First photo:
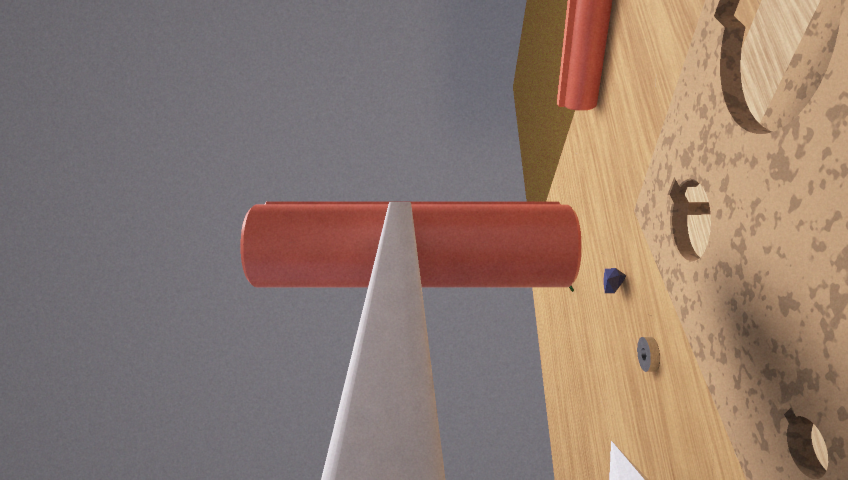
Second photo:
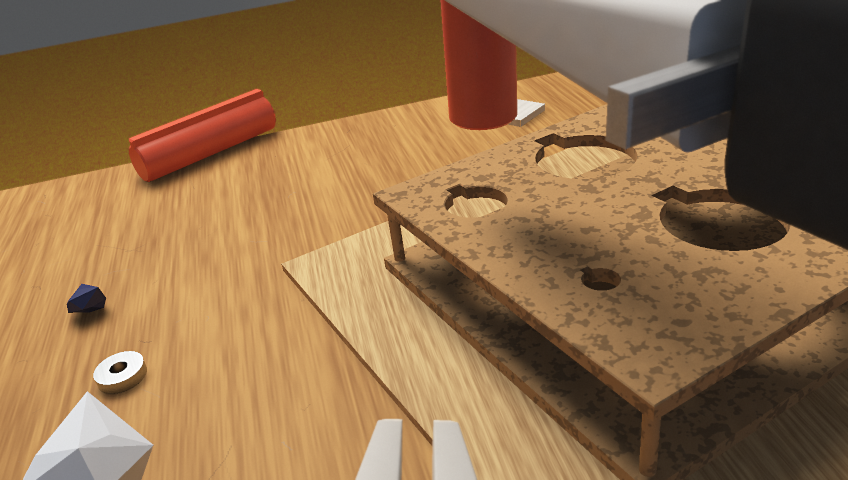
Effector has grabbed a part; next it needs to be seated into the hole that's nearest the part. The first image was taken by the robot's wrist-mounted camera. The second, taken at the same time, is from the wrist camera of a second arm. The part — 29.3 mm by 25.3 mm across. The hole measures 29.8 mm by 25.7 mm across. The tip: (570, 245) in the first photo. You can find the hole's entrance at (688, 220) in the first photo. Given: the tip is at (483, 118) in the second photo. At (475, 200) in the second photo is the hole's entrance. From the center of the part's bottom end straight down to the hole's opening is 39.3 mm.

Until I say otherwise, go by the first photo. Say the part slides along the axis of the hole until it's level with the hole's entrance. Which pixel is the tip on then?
(700, 243)
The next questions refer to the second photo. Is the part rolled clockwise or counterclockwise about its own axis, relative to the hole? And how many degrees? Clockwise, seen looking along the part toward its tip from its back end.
clockwise, 1.1°
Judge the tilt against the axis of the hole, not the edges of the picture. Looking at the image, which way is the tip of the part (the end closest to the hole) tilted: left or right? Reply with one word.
left
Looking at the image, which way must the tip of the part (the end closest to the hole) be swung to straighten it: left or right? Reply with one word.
right
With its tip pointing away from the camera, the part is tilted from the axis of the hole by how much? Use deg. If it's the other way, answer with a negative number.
-1.0
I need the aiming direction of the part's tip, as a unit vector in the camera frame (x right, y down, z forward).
[0.10, 0.85, 0.51]
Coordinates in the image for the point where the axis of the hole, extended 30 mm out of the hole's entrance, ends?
(470, 133)
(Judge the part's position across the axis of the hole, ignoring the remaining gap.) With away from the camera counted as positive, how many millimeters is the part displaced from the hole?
-8.3 mm
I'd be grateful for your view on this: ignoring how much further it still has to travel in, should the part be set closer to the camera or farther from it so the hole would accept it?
farther
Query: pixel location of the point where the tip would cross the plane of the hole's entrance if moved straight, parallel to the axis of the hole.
(490, 209)
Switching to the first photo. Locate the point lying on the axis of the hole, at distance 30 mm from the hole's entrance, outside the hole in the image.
(593, 223)
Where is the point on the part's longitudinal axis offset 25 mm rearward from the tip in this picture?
(488, 245)
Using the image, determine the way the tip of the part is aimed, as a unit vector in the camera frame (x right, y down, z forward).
[1.00, 0.00, 0.00]
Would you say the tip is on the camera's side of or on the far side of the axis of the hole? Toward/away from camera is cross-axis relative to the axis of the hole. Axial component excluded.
camera's side
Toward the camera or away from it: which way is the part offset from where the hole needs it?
Toward
